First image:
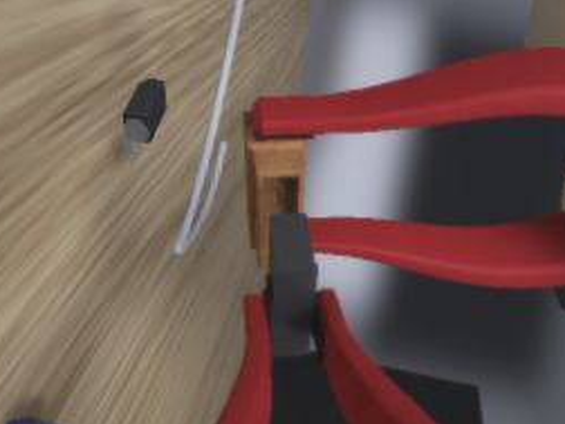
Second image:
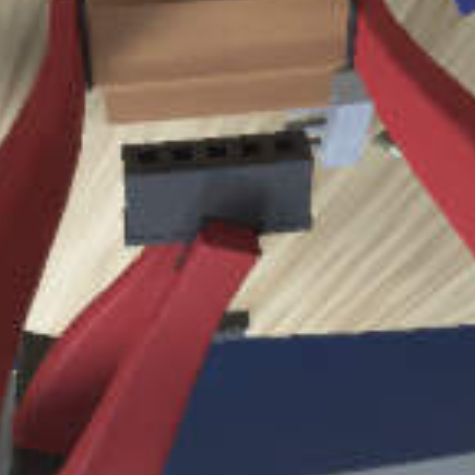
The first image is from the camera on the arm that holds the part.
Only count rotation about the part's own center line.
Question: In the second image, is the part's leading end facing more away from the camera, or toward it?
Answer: Toward
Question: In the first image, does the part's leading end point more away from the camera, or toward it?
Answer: Away
